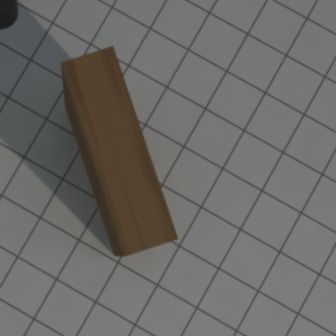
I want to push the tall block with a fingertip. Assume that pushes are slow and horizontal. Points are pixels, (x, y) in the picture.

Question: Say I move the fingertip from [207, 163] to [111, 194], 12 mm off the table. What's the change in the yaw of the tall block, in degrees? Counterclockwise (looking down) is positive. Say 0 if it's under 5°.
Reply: -34
